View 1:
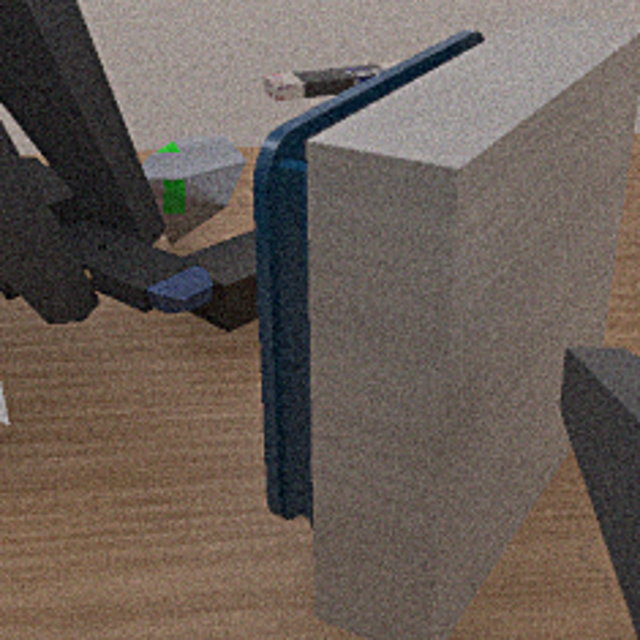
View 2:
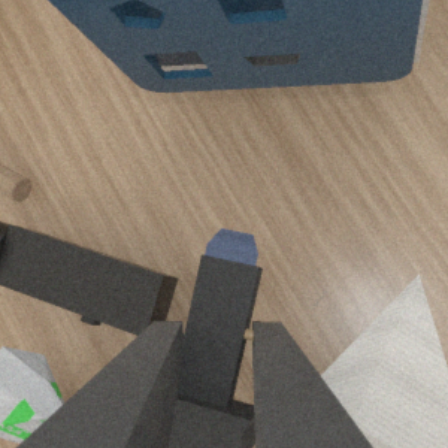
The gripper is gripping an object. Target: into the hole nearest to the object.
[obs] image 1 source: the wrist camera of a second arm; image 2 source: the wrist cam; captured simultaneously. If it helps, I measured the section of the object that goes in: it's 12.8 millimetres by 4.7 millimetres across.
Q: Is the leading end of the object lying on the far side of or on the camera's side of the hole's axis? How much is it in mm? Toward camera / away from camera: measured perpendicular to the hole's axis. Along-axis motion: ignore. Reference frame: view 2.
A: Far side, 4 mm
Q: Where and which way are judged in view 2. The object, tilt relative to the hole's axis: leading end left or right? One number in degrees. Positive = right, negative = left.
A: 9.6
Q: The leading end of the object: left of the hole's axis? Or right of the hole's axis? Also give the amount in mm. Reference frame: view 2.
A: Left, 6 mm
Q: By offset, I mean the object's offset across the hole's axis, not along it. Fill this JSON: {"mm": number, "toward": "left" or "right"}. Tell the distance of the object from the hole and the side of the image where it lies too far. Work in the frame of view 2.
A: {"mm": 6, "toward": "left"}
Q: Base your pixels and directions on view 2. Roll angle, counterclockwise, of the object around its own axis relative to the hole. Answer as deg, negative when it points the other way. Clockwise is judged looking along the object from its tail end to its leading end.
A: -0.2
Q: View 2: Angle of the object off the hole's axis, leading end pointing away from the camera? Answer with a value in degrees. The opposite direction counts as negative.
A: -1.8
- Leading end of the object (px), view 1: (198, 299)
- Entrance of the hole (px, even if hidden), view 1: (366, 356)
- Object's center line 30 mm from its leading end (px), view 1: (93, 255)
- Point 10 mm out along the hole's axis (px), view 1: (314, 341)
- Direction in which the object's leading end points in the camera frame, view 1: [0.77, 0.33, -0.55]
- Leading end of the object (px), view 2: (238, 232)
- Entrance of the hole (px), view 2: (273, 60)
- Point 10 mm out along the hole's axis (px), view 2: (271, 104)
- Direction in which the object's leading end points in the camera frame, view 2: [0.22, -0.97, -0.08]
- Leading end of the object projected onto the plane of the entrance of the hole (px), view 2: (247, 66)
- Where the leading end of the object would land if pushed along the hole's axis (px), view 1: (384, 350)
